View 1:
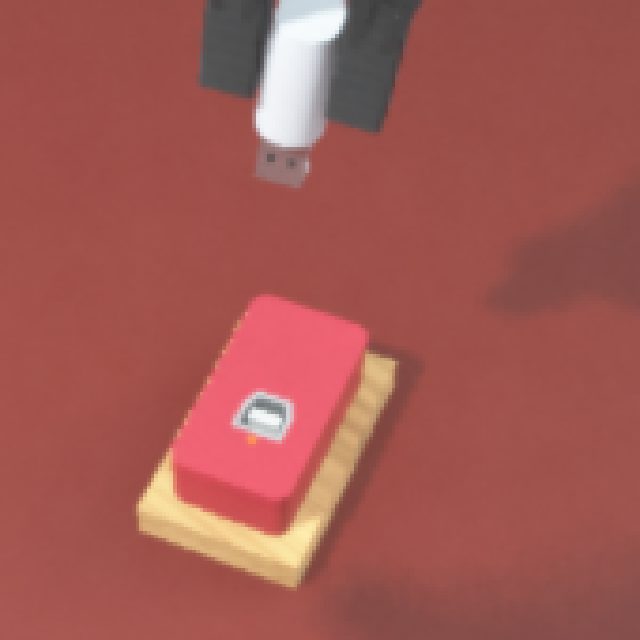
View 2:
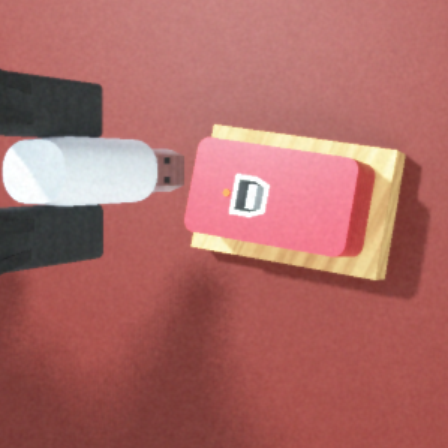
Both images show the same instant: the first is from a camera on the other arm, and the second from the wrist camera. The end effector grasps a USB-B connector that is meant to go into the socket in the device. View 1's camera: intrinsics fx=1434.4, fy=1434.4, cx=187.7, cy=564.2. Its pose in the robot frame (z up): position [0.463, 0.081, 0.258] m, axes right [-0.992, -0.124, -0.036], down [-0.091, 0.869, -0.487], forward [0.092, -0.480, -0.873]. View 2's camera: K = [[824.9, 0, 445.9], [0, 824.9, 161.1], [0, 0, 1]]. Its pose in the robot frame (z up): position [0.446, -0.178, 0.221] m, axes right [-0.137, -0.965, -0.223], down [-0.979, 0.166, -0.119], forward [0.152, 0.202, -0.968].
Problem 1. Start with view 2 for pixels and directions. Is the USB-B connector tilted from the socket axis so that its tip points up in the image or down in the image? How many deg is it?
Up, 7 deg
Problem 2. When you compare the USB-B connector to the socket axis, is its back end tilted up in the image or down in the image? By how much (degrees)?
Down, 7 deg
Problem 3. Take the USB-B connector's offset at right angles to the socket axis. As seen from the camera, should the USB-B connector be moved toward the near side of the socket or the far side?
far
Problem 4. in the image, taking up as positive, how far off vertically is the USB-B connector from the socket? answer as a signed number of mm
+2 mm
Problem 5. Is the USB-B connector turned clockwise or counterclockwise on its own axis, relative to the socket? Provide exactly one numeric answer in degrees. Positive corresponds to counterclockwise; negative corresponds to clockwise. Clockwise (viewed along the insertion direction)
+8
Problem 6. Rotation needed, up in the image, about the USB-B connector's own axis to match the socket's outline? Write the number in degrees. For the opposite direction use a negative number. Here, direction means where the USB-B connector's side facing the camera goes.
-8
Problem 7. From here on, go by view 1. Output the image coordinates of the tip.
(282, 167)
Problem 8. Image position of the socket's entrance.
(265, 415)
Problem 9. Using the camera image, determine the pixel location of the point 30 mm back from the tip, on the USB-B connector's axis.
(306, 33)
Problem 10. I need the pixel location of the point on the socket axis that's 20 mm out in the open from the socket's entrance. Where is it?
(266, 353)
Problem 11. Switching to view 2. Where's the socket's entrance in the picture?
(249, 196)
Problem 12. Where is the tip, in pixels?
(168, 170)
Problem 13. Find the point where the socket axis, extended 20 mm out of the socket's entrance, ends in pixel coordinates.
(211, 189)
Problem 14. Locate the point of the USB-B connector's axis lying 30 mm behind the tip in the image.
(53, 171)
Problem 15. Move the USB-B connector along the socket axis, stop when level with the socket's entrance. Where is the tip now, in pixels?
(288, 194)
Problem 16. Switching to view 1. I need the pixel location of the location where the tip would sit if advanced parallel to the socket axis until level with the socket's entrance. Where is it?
(276, 371)
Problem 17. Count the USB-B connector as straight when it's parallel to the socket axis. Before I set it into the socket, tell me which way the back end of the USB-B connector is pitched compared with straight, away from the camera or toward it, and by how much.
Toward the camera by 4°
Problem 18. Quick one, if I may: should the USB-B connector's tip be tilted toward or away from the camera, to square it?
Toward
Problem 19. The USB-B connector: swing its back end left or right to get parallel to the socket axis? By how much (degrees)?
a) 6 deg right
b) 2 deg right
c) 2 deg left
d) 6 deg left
d
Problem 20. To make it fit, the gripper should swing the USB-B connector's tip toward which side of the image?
Right
